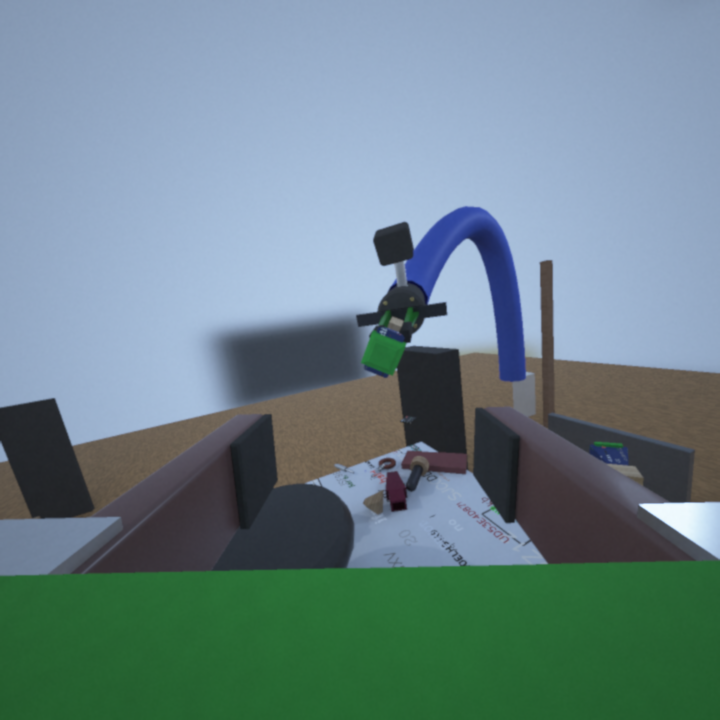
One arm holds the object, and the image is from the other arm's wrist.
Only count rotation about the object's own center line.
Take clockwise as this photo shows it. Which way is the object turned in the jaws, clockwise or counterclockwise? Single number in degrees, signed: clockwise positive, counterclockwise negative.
+30
